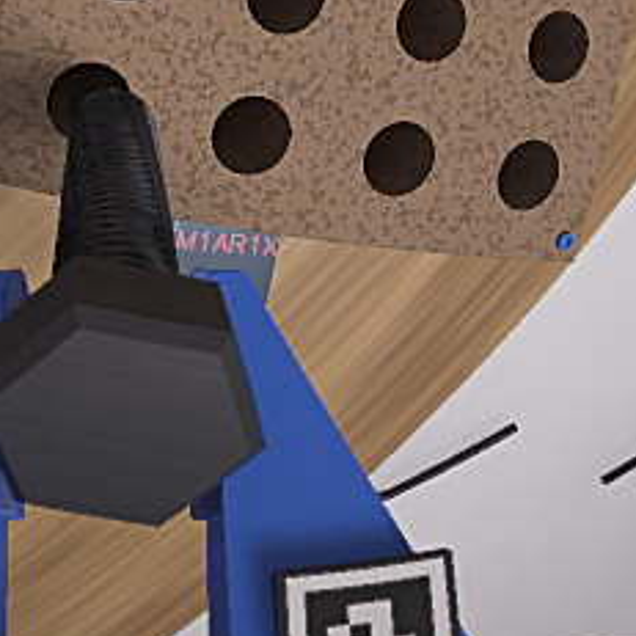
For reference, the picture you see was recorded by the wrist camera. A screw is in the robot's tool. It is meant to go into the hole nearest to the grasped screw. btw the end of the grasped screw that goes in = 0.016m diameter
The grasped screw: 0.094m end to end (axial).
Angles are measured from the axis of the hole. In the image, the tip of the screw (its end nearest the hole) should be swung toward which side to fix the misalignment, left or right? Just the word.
left
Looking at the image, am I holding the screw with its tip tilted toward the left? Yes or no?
No
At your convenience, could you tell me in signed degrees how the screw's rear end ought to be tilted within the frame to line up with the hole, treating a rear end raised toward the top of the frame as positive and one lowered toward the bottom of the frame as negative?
+6°
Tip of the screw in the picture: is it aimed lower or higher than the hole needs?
higher
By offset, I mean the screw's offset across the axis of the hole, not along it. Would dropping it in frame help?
No
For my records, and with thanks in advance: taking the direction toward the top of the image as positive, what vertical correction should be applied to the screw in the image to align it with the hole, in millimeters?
+2 mm
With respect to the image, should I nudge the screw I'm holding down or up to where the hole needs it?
up
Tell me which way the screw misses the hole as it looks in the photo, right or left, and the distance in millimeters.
Right, 3 millimeters
